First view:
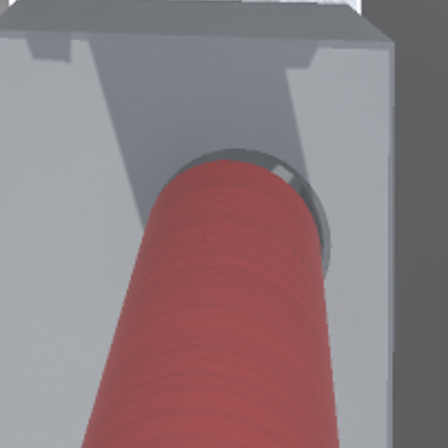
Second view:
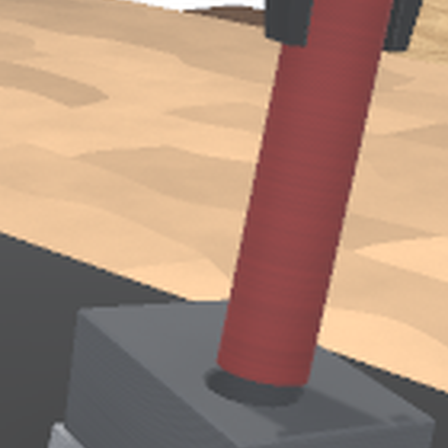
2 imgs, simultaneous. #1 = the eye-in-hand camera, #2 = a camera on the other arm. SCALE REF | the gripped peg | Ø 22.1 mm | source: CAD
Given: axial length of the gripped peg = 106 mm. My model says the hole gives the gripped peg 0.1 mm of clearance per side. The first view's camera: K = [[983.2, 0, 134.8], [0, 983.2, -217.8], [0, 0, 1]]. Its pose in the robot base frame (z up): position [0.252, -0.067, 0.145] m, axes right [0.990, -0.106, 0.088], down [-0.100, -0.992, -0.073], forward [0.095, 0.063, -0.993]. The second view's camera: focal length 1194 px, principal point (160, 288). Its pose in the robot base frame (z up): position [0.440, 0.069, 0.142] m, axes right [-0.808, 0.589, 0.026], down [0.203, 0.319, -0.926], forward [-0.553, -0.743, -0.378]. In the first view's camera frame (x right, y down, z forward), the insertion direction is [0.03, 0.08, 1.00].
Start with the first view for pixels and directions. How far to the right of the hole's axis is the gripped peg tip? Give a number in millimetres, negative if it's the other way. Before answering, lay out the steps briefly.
Tip at (231, 247), hole at (238, 242)
Gap along the axis ≈ 4.1 mm
Pushed straight in, it lands at (229, 235)
Its miss has a component of 7.5 px to the left
Scale that way ≈ 7.68 px/mm
Offset = 7.5 / 7.68 = 1.0 mm
So: -1.0
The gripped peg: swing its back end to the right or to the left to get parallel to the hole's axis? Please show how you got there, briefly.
Tip at (231, 247)
30 mm back along its center line: (217, 394)
If it were straight, that would be at (252, 371)
The difference has a component of 37.8 px to the left
At about 10.44 px/mm, that's 37.8 / 10.44 = 3.6 mm
Its back end leans asin(3.6 / 30) = 7° that way, so its tip points to the right
So: right
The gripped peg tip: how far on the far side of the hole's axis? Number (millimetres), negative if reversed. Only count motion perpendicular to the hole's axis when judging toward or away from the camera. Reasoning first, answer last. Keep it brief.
The first view: tip at (231, 247), hole at (238, 242)
The second view: tip at (262, 370), hole at (253, 385)
Let g be the gap along the axis, d the offset away from the first view's camera, and s the offset to the right in the first view
s ≈ -1.0 mm
In the first view it looks 0.4 mm out along the axis: 0.36 g + 0.93 d + 0.01 s = 0.4
In the second view it looks 3.8 mm out along the axis: 0.92 g + 0.26 d - 0.29 s = 3.8
Solving: g = 4.1 mm, d = -1.2 mm
So: -1.2
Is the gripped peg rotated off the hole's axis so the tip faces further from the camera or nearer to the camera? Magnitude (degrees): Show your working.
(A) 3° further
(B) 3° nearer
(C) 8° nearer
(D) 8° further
Tip at (231, 247)
30 mm back along its center line: (217, 394)
If it were straight, that would be at (252, 371)
The difference has a component of 18.4 px further from the camera
At about 10.92 px/mm, that's 18.4 / 10.92 = 1.7 mm
Its back end leans asin(1.7 / 30) = 3° that way, so its tip points nearer to the camera
So: B
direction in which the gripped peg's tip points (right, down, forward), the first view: [0.14, 0.00, 0.99]
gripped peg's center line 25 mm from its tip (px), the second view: (284, 267)
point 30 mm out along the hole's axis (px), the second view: (273, 265)
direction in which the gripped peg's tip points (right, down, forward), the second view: [-0.19, 0.96, 0.20]
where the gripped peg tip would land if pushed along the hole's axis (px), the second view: (259, 386)
